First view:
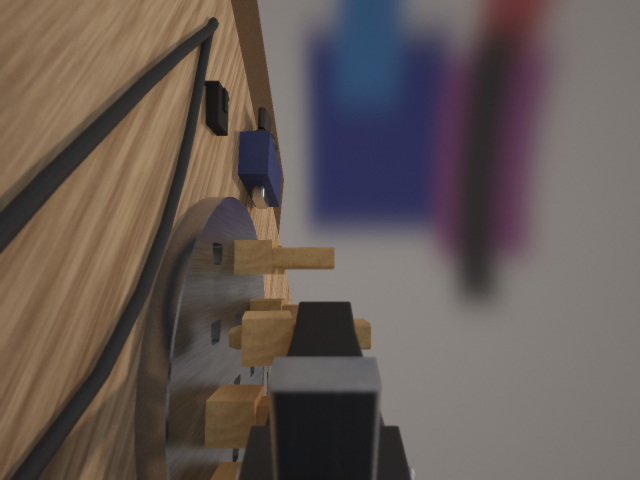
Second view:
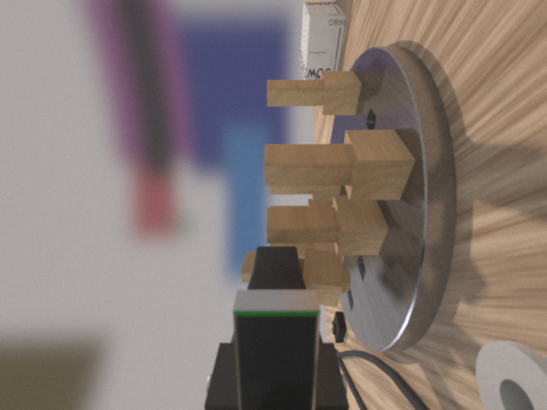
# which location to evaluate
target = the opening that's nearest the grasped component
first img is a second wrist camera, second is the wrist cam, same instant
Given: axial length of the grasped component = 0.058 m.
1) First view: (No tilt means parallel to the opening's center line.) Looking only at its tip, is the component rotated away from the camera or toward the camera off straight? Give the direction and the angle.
Toward the camera, 9.7°

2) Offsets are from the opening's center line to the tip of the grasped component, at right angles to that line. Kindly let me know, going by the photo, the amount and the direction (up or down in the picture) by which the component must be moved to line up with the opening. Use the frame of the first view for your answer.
Up, 2.0 mm

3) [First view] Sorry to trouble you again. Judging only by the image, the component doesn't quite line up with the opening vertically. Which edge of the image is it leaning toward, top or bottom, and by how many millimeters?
Bottom, 2.0 mm

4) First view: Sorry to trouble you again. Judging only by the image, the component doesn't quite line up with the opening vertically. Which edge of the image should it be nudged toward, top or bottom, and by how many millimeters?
Top, 2.0 mm

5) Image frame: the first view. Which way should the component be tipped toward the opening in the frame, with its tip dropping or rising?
rising

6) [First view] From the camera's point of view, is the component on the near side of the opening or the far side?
The near side.

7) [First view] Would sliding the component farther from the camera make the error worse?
No
